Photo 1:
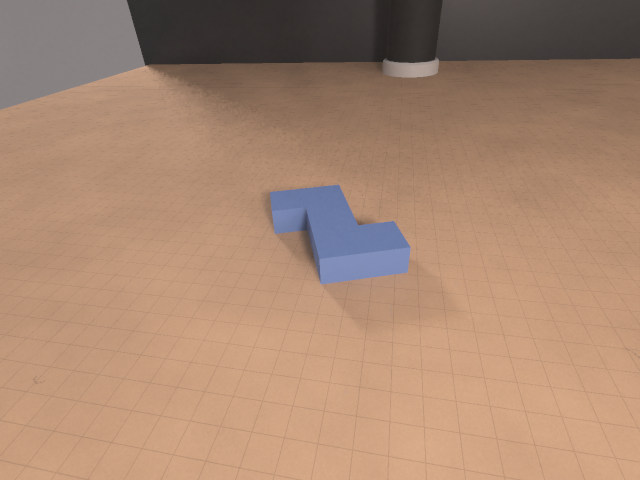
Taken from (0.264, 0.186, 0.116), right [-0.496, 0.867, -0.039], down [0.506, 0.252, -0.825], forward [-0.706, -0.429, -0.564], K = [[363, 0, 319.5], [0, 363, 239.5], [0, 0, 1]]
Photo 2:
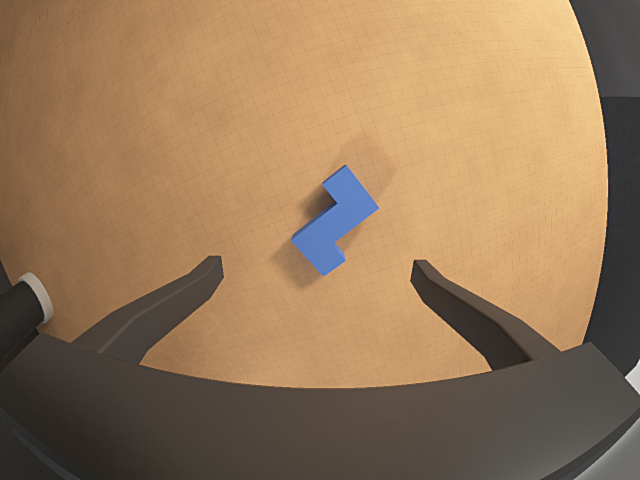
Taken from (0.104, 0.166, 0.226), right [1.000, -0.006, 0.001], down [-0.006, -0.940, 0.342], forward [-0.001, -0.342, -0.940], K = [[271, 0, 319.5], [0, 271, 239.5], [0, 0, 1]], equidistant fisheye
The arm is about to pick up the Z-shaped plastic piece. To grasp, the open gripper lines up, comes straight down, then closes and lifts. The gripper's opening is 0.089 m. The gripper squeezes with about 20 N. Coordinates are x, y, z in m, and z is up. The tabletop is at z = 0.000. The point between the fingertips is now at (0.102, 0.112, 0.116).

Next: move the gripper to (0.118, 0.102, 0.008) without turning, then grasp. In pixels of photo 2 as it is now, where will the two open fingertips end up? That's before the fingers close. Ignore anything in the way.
(284, 221) and (389, 224)

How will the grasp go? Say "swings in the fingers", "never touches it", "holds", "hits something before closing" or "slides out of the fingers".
holds
